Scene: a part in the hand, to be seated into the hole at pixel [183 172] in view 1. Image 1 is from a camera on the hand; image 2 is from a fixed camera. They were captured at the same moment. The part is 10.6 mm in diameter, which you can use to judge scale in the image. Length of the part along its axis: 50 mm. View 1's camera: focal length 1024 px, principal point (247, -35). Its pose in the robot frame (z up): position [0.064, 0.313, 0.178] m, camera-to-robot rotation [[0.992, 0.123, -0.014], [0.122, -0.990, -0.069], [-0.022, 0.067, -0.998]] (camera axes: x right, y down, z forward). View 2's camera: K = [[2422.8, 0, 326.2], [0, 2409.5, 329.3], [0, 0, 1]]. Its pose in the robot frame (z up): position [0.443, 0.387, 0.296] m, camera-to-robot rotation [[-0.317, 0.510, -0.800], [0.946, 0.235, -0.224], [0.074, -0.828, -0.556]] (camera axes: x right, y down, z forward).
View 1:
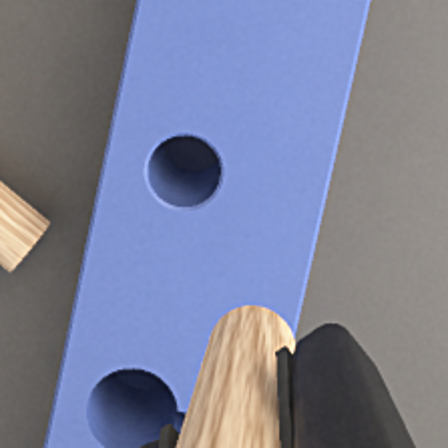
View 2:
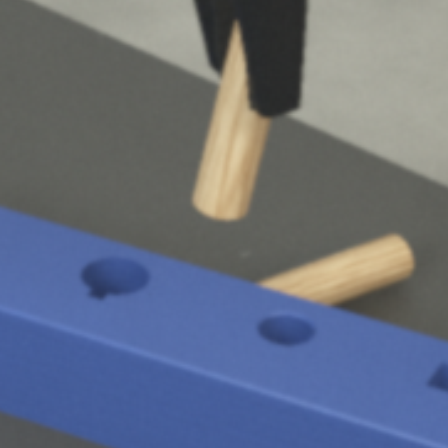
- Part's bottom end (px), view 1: (251, 350)
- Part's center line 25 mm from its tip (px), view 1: (240, 424)
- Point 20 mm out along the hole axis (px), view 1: (171, 212)
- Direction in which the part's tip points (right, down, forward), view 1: [0.05, 0.09, 0.99]
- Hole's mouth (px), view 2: (286, 328)
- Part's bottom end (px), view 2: (220, 204)
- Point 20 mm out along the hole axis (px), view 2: (292, 244)
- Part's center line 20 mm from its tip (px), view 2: (242, 114)
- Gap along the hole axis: 33.0 mm
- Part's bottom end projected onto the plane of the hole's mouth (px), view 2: (212, 346)
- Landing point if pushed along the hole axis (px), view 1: (255, 254)

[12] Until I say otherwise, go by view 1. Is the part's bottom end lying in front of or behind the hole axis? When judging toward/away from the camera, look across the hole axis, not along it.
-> Behind

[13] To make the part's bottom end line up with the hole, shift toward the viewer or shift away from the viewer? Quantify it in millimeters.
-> Toward, 10.9 mm

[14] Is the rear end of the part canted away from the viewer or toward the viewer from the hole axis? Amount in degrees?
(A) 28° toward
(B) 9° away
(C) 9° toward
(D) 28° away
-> C

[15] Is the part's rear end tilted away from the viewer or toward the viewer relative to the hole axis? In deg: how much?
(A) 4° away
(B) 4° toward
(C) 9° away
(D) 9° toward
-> D

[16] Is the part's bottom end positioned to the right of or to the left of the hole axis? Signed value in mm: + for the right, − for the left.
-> 12.7

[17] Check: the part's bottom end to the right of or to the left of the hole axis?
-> Right

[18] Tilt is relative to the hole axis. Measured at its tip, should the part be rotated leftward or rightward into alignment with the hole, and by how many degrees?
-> Leftward, 3°

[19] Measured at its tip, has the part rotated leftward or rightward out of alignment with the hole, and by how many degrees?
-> Rightward, 3°

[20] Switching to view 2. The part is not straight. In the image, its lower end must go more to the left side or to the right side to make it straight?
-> right

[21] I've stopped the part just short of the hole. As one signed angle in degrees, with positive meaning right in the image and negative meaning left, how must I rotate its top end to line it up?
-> -9°
